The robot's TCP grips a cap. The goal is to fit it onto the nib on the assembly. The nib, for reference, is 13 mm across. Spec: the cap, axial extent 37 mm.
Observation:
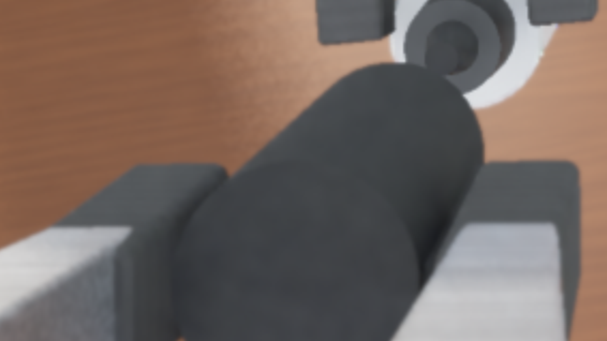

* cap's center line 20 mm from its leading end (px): (347, 215)
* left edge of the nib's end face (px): (424, 59)
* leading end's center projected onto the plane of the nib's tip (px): (436, 99)
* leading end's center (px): (393, 153)
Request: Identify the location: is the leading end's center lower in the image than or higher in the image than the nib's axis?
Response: lower
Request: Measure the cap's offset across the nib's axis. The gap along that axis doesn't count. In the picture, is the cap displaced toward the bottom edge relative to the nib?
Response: Yes
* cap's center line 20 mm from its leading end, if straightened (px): (347, 211)
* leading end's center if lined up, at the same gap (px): (399, 105)
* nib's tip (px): (441, 59)
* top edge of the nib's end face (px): (441, 42)
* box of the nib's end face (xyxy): [424, 42, 458, 76]
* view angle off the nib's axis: 13 degrees
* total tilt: 1 degree
